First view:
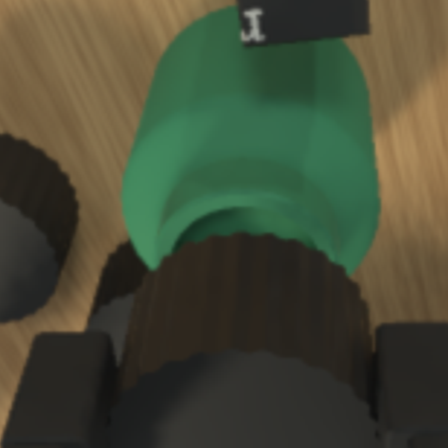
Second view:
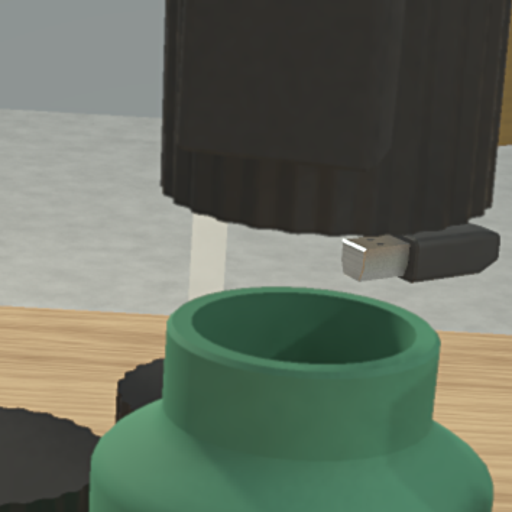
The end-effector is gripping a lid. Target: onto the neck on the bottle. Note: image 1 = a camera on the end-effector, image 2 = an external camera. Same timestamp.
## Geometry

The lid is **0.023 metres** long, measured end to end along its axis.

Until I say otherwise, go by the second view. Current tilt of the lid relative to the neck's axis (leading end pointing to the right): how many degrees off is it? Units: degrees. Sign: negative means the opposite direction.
1.2
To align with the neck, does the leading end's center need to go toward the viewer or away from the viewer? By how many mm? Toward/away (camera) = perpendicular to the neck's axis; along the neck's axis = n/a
2.0 mm away
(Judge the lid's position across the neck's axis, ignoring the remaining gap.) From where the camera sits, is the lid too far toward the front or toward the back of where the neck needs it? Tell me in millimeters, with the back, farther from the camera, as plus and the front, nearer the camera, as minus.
-2.0 mm
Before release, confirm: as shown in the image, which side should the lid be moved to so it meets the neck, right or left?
Left
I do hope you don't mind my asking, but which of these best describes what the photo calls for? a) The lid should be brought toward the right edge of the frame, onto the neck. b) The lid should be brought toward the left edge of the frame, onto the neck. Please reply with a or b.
b
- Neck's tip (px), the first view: [245, 271]
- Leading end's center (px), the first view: [251, 327]
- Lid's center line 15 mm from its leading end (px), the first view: [246, 401]
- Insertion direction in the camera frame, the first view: [0.02, -0.67, 0.74]
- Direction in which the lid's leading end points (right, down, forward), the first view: [0.01, -0.68, 0.73]
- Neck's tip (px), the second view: [303, 326]
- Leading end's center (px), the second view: [325, 191]
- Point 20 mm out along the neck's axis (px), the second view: [318, 148]
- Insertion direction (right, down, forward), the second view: [-0.05, 0.91, 0.42]
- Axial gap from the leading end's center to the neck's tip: 15.9 mm
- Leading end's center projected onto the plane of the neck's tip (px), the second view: [314, 332]
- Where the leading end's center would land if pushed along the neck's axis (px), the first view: [255, 263]
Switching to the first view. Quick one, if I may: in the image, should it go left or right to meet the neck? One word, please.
left
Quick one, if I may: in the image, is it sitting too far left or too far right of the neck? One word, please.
right
